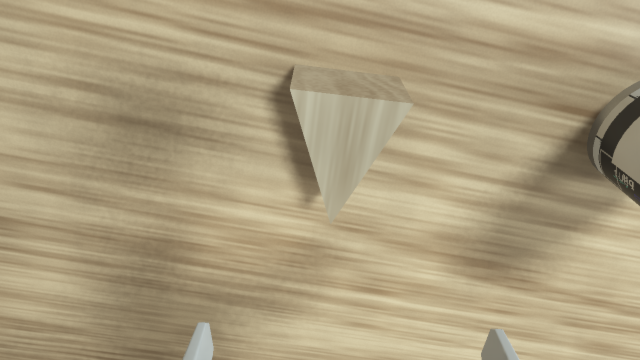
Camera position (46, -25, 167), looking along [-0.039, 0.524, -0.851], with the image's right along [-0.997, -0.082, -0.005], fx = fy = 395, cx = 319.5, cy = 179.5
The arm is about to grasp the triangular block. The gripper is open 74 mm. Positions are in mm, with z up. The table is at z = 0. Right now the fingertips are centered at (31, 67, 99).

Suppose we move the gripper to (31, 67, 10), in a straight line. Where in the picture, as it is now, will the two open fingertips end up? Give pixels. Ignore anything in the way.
(257, 169) and (418, 174)

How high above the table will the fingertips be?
10 mm

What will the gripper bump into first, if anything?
Nothing
